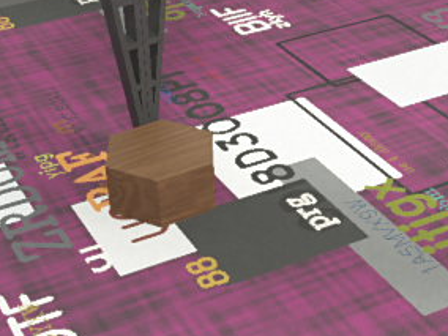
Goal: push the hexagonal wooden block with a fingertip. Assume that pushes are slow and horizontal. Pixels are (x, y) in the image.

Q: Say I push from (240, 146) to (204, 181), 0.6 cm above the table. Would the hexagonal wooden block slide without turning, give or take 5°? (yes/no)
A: no
